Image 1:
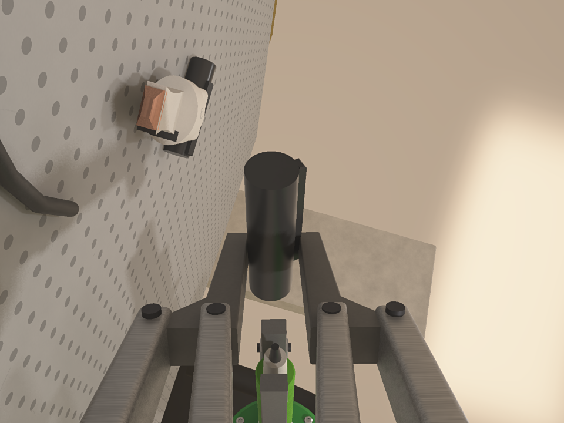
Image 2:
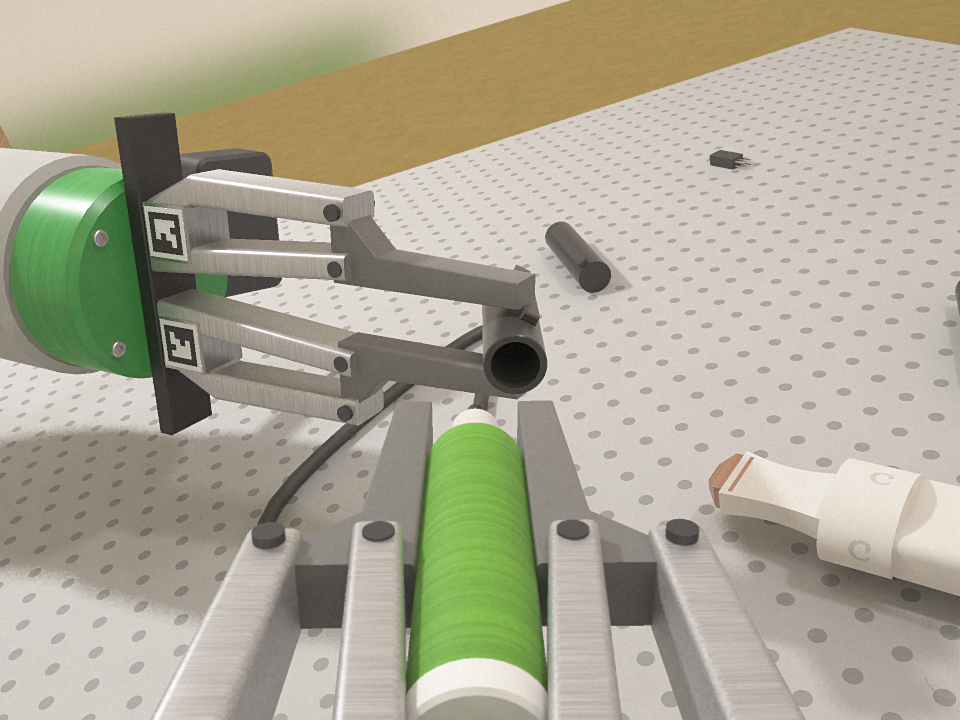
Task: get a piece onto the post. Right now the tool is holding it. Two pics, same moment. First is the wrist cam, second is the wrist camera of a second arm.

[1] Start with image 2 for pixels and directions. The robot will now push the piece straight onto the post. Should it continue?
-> Not yet. Shift the piece 9.5 mm left and 2.2 mm toward the camera. Then slide it straight on.
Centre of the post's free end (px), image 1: (275,346)
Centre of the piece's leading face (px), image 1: (270,283)
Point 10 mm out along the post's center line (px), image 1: (275,334)
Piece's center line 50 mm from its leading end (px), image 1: (271,184)
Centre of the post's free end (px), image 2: (474,410)
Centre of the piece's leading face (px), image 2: (515,365)
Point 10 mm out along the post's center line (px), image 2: (474,391)
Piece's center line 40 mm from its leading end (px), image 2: (509,311)
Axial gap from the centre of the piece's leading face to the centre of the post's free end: 29.6 mm
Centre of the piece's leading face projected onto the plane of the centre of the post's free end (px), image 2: (522,417)
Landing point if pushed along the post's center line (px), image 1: (271,324)
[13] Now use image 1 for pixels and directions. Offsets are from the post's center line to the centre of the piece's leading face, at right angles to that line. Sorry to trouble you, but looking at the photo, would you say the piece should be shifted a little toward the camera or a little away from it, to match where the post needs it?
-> toward
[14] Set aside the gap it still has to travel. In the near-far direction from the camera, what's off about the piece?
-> It's too far from the camera.
